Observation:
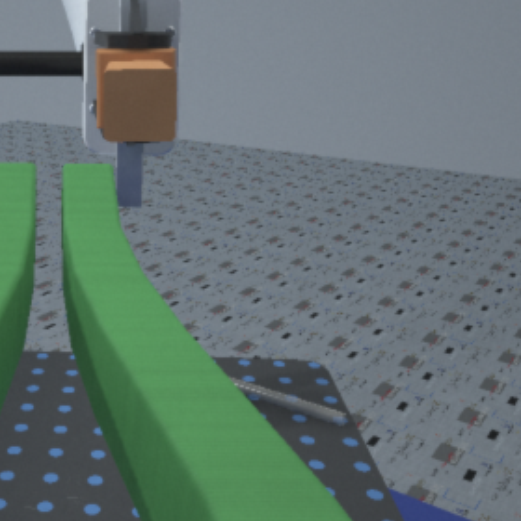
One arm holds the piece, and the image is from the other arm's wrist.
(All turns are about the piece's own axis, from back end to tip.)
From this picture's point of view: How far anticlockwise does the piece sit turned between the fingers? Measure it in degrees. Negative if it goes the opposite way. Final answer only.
+1
